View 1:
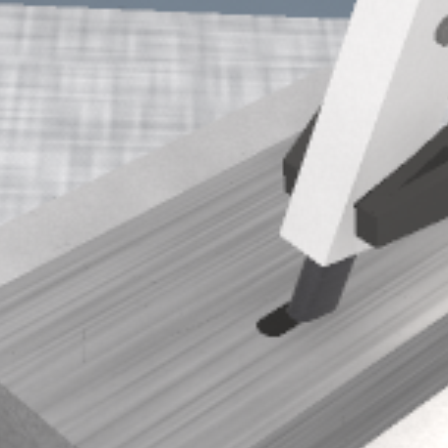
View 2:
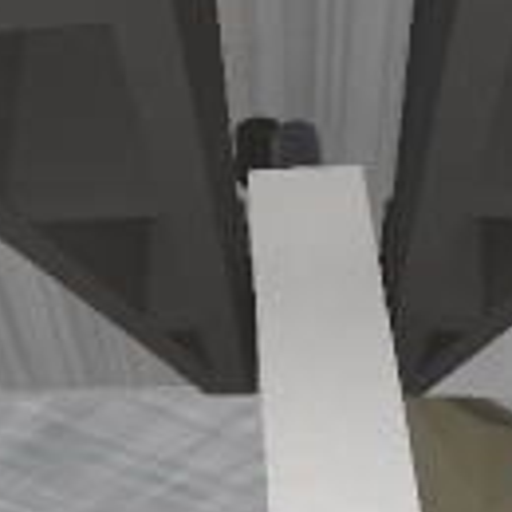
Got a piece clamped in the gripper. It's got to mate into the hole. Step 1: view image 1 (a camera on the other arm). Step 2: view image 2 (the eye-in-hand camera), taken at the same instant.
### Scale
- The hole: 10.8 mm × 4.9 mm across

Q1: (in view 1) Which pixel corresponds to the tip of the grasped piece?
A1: (311, 309)
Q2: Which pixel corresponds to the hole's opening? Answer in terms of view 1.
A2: (285, 318)
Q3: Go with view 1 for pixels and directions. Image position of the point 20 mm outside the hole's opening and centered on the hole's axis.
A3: (296, 217)
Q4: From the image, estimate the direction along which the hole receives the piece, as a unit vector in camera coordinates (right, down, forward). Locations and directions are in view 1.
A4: [-0.09, 0.73, 0.67]
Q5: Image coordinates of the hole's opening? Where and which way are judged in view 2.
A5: (260, 155)
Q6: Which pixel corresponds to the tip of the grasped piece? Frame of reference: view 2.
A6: (296, 161)
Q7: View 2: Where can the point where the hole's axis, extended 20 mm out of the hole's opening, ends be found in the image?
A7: (255, 316)
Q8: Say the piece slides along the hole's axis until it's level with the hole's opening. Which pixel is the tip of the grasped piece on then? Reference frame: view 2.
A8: (296, 140)
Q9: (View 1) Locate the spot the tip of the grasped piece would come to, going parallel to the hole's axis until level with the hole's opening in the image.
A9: (310, 323)
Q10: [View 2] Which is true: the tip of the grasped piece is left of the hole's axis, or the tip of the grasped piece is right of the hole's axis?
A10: Right
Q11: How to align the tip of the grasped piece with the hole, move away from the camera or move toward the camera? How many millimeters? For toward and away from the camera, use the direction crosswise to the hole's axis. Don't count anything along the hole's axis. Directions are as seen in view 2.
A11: 2 mm away
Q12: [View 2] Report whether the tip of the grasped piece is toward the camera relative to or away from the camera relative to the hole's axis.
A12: Toward
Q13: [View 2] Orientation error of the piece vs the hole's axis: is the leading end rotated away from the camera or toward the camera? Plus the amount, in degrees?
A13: 12° away
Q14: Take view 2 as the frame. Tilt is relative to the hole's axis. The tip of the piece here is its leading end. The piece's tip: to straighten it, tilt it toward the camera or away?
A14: Toward, by 12°.
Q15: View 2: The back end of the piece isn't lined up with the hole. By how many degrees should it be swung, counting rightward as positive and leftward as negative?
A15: -3°
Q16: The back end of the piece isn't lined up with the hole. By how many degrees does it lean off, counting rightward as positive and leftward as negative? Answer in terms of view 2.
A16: +3°
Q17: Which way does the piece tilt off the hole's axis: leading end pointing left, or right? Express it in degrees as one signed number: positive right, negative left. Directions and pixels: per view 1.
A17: -11
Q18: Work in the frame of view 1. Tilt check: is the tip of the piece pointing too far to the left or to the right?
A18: left
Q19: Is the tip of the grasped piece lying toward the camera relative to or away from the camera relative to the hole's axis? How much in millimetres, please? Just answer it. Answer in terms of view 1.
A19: 1 mm toward
